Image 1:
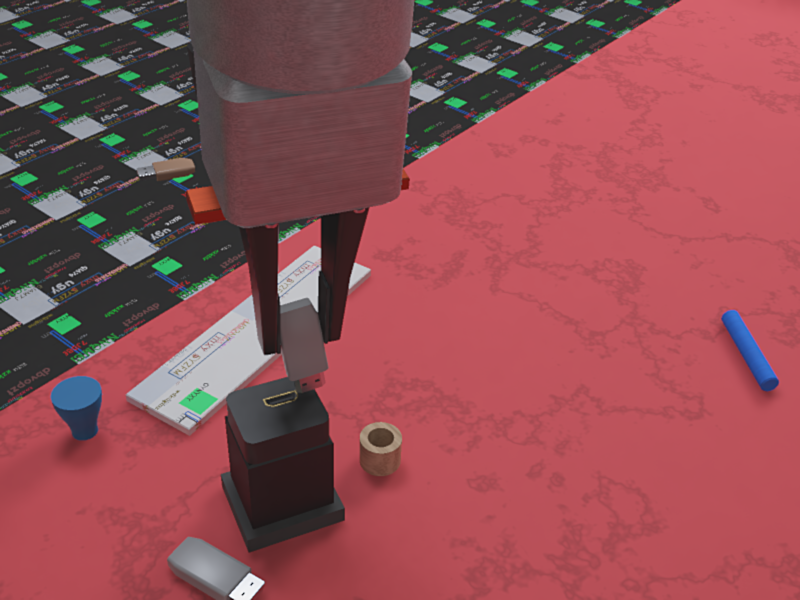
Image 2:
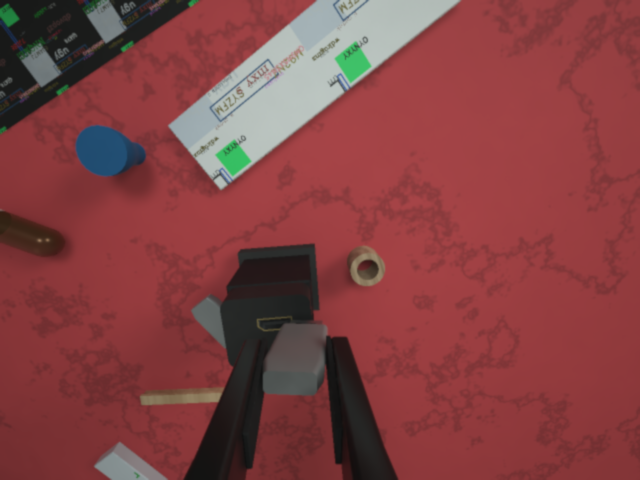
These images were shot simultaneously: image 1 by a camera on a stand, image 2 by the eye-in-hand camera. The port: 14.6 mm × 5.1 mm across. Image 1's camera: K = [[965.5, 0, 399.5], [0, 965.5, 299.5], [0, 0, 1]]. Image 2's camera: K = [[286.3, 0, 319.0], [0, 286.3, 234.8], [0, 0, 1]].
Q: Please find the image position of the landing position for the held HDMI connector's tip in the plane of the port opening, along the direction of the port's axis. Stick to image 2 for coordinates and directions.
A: [307, 322]

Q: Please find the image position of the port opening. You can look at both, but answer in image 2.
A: [275, 323]

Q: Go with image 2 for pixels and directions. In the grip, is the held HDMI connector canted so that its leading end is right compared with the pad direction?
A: yes

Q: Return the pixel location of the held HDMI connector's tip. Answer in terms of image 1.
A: [311, 387]

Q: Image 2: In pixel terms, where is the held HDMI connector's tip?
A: [307, 325]

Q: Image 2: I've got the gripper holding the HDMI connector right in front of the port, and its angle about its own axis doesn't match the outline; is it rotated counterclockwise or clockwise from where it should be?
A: It's rotated 3.7° clockwise from where it should be.

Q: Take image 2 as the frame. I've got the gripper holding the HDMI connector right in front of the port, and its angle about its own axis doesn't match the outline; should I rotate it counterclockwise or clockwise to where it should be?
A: Rotate it 3.7° counterclockwise.

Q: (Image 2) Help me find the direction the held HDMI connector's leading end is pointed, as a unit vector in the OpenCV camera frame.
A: [0.07, -0.06, 1.00]

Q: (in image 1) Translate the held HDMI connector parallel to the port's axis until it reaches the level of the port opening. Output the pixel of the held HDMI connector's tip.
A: [311, 391]

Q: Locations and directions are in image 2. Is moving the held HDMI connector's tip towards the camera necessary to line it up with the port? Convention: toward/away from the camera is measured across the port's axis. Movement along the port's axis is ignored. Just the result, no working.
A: no

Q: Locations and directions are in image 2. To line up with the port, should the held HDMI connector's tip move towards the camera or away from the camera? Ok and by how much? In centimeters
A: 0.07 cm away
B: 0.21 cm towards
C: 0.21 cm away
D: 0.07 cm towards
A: C

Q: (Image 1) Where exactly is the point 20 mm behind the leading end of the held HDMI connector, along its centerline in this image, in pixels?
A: [303, 351]

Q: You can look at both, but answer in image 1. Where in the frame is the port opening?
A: [281, 399]

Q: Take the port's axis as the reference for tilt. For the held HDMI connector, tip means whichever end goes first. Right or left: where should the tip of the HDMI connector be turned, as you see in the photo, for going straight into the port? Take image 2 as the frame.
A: left

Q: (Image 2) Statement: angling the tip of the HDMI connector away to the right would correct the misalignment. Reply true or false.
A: false

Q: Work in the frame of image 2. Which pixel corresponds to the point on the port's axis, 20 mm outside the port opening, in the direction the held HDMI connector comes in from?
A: [269, 351]

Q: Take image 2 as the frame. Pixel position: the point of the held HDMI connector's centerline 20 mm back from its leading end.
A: [301, 345]

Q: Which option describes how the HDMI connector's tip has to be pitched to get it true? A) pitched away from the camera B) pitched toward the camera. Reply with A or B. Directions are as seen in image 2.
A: B

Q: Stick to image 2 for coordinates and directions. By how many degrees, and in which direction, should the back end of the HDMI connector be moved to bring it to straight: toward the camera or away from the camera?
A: 9.3°, away from the camera

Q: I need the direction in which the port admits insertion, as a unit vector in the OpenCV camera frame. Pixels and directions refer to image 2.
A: [-0.04, -0.23, 0.97]
